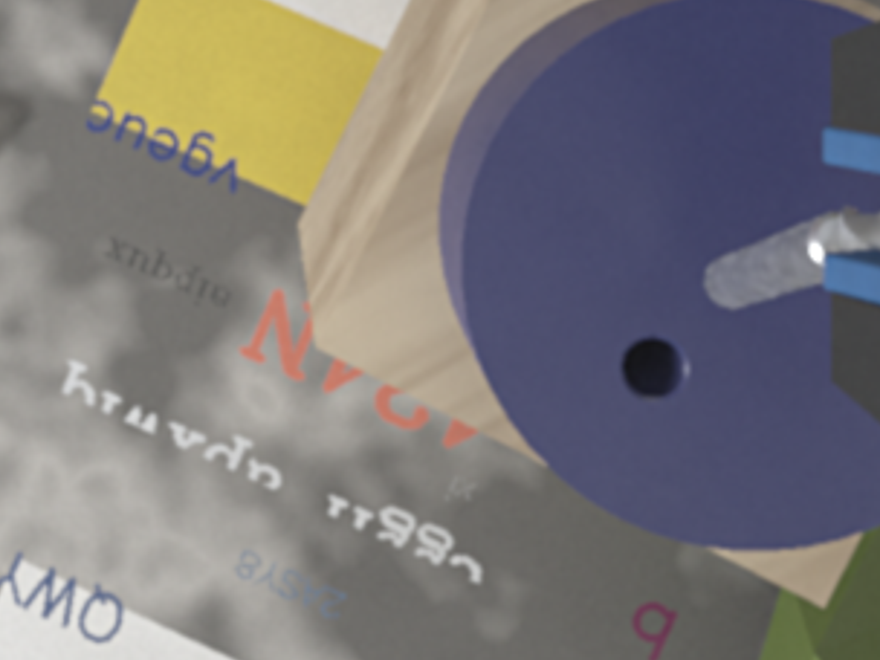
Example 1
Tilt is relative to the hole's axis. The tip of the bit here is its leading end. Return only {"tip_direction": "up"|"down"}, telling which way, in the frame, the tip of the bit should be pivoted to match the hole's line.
{"tip_direction": "up"}
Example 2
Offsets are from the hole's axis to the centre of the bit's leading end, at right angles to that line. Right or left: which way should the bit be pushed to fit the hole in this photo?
It should be pushed to the left.
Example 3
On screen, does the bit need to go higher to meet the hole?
No
